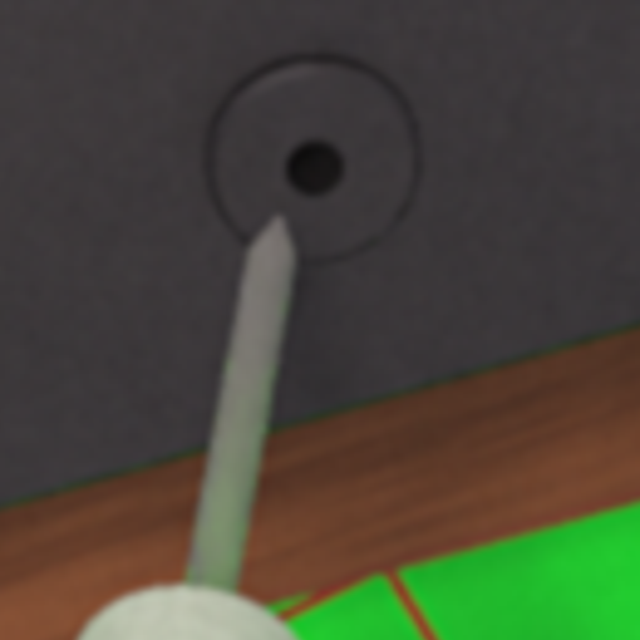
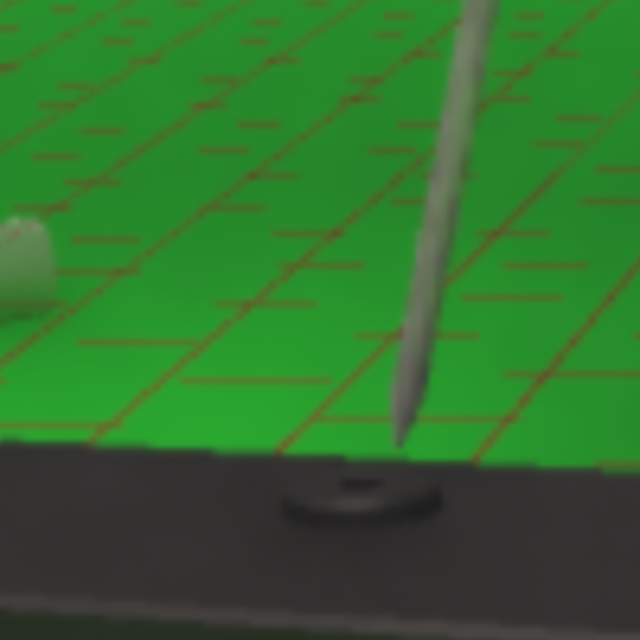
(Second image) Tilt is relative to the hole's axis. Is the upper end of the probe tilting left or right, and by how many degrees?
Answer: Right, 14 degrees
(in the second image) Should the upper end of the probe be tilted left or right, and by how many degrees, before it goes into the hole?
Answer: Left, 14 degrees
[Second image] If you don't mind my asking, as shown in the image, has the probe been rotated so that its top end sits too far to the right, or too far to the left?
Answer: Its top end sits 14° too far to the right.
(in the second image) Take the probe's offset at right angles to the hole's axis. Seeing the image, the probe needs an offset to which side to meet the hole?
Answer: The left
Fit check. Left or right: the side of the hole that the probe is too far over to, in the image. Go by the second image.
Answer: Right
